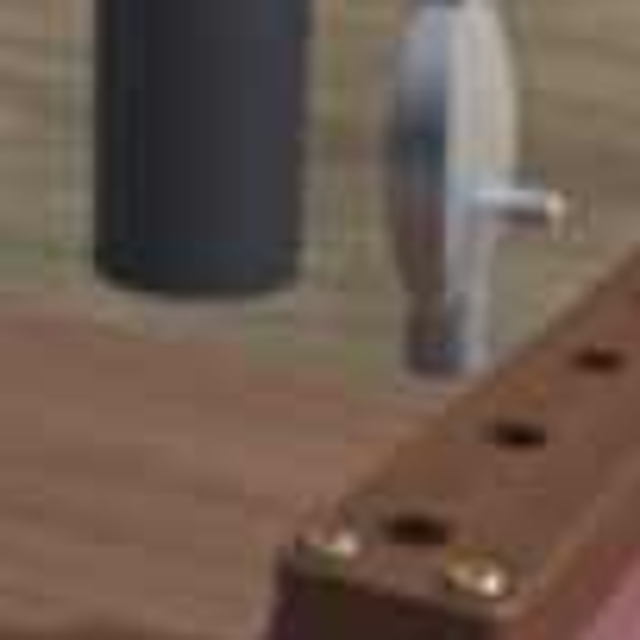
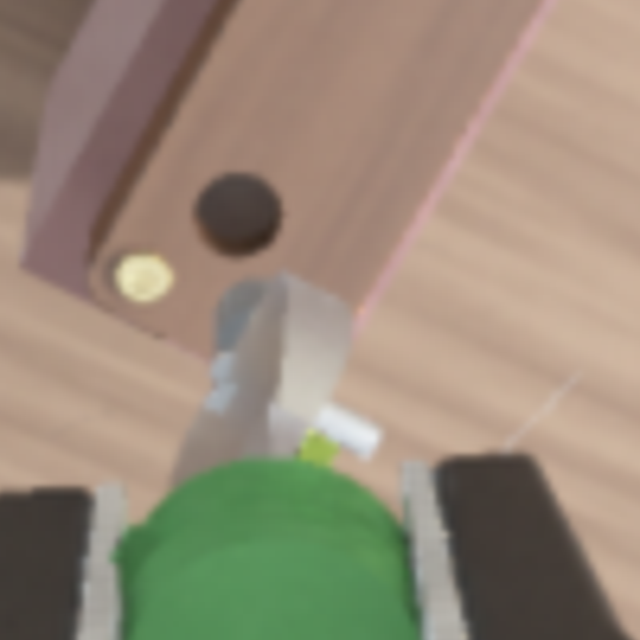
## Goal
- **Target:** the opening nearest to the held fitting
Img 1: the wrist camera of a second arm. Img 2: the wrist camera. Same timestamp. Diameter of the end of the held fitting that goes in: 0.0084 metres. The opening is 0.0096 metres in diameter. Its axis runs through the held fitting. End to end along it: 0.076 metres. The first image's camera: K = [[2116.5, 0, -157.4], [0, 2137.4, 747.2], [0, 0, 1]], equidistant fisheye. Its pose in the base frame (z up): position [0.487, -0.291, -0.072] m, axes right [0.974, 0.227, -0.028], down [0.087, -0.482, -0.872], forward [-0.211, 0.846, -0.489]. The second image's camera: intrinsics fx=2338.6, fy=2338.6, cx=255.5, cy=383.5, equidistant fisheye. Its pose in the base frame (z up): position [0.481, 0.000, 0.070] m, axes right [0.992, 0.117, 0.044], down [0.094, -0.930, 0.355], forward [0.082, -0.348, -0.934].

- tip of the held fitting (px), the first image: (443, 368)
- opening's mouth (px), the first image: (412, 530)
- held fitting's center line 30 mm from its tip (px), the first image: (454, 89)
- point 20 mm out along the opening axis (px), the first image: (427, 360)
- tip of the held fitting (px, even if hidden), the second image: (257, 317)
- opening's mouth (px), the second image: (238, 215)
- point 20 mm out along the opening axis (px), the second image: (245, 274)
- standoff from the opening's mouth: 20.6 mm
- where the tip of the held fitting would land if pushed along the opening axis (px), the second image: (248, 253)
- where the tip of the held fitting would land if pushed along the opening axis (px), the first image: (427, 546)

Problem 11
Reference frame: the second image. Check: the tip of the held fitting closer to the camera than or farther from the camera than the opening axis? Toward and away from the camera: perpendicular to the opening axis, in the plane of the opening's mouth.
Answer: farther

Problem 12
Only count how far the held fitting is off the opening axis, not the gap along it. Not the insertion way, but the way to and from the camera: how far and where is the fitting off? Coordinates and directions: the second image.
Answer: 4.3 mm too far from the camera

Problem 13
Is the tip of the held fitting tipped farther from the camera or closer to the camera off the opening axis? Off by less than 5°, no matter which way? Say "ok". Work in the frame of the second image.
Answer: ok

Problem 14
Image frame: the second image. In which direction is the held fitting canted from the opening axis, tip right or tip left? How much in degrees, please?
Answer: right, 2°

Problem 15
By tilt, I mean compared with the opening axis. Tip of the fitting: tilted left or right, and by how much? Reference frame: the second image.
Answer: Right by 2°

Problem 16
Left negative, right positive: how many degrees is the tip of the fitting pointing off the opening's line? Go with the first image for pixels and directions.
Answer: 2°

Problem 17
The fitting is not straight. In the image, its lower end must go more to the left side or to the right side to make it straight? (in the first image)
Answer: left
